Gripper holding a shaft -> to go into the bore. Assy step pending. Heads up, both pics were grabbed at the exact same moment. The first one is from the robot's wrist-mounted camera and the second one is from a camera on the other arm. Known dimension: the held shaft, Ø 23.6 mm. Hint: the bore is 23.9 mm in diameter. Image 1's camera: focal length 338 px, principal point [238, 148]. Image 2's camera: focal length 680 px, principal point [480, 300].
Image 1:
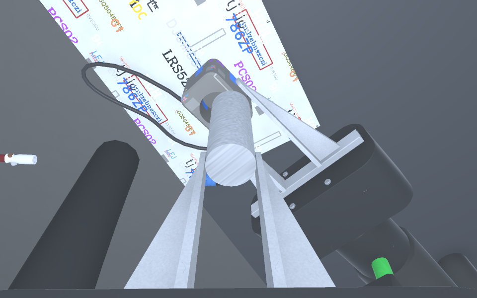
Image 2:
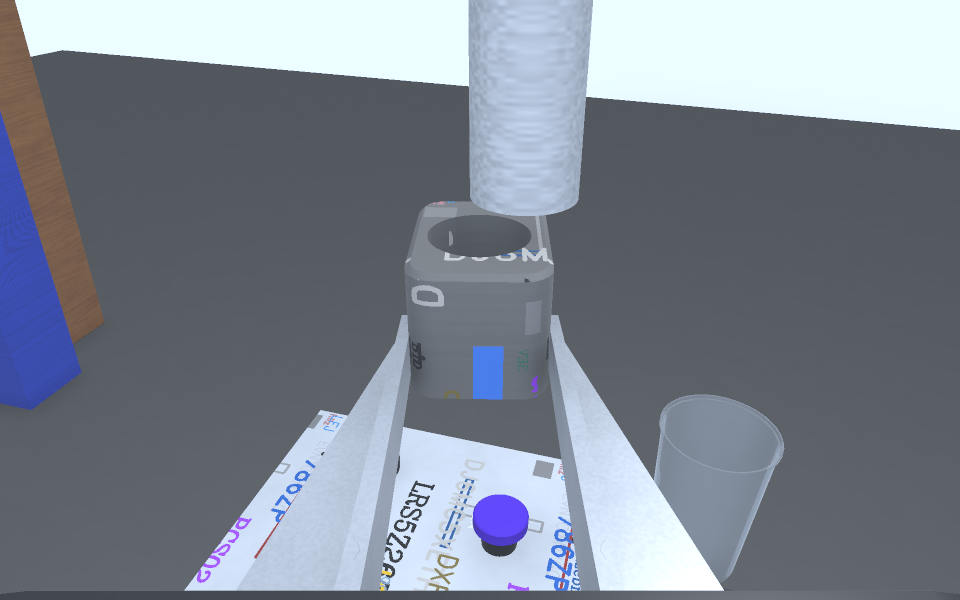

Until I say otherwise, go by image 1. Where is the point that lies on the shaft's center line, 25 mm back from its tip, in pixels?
[230, 127]

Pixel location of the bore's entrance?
[217, 109]

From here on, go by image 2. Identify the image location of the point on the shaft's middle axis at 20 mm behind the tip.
[527, 102]

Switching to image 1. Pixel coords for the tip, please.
[230, 108]

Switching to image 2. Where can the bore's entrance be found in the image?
[479, 234]

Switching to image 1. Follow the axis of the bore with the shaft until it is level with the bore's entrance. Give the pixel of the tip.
[230, 101]

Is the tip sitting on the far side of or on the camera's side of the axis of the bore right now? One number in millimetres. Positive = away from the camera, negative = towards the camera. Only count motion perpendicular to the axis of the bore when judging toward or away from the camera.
-5.5

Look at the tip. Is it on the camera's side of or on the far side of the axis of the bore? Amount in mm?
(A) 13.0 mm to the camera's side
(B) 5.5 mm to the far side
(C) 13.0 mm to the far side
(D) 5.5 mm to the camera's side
D

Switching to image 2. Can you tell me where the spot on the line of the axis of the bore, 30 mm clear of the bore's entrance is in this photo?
[479, 101]

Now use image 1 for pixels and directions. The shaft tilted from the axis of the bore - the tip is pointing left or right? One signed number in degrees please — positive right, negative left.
0

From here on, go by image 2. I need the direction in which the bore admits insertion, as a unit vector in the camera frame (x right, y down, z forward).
[0.00, 0.87, 0.49]

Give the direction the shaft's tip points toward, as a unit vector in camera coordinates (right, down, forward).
[0.00, 0.87, 0.49]

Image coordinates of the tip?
[523, 195]

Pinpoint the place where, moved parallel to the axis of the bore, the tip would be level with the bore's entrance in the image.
[522, 238]

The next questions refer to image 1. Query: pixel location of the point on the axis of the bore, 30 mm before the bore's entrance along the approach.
[215, 130]
